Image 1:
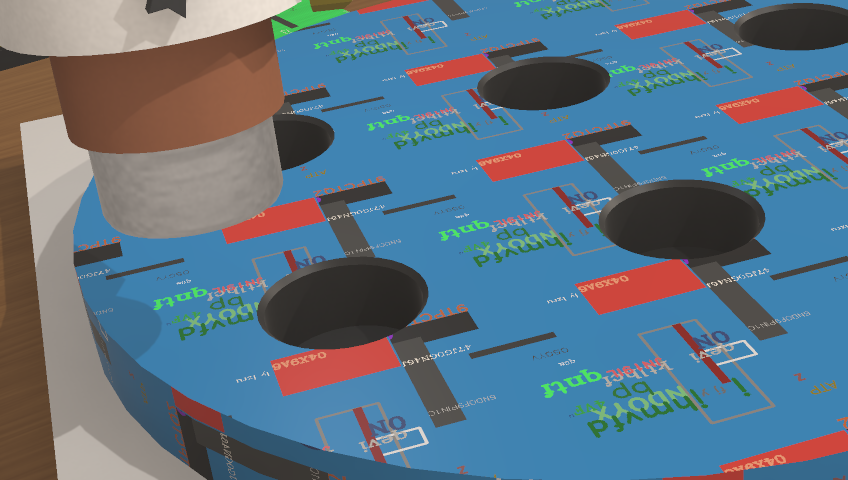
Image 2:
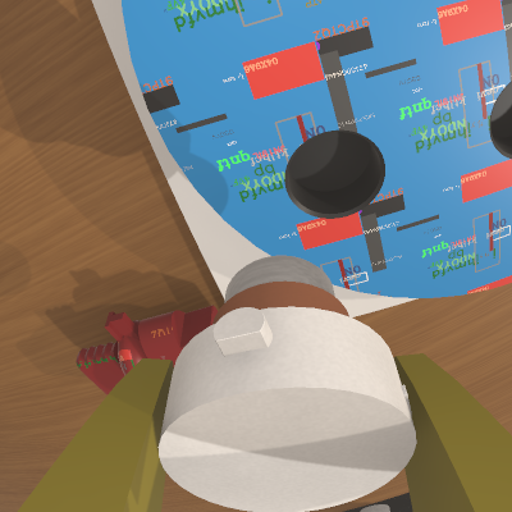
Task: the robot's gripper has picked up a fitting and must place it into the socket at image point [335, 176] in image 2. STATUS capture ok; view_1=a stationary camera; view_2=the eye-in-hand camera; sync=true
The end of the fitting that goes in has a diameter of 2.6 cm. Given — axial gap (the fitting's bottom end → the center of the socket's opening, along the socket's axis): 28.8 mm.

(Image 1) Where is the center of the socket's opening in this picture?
(342,300)

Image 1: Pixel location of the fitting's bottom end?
(195,202)

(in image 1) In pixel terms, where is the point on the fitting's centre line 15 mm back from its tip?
(175,104)

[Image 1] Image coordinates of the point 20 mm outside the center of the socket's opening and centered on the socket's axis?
(325,192)

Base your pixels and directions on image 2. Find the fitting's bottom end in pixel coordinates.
(279,297)

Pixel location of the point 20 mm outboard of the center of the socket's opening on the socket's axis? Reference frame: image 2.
(348,218)

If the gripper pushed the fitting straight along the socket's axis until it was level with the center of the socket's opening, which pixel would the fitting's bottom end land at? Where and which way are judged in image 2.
(274,227)

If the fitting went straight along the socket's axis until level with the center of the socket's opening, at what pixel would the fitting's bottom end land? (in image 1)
(229,367)

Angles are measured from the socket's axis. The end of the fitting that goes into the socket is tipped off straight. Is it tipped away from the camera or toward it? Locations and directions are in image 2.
away

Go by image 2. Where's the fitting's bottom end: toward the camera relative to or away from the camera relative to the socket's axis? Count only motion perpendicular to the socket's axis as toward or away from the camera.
Away

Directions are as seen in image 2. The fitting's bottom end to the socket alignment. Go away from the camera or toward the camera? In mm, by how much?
13.1 mm toward
